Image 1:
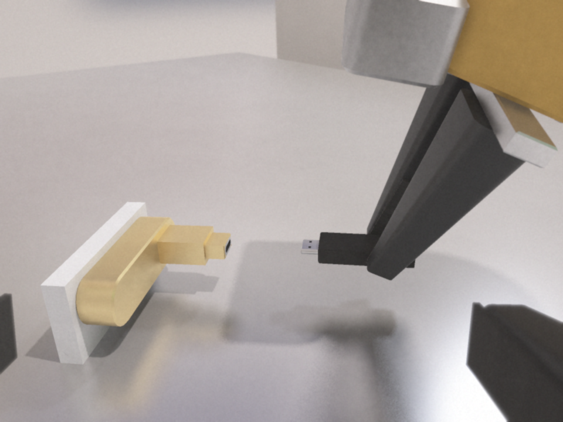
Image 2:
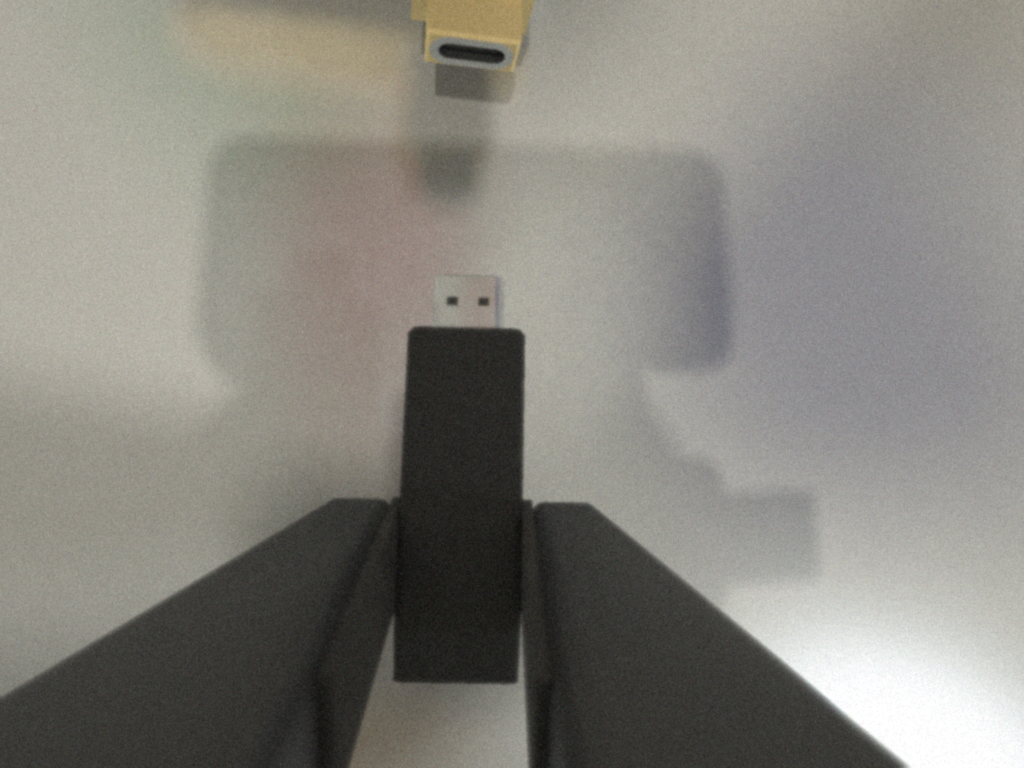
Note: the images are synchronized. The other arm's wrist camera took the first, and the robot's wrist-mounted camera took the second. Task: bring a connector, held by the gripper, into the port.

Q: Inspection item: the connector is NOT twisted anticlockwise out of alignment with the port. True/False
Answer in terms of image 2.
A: False

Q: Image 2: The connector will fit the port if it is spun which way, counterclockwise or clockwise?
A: clockwise

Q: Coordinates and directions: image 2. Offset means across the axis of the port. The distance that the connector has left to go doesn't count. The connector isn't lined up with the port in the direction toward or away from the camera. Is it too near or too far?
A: Too near

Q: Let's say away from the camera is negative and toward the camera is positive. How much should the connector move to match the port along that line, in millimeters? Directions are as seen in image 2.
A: -1 mm
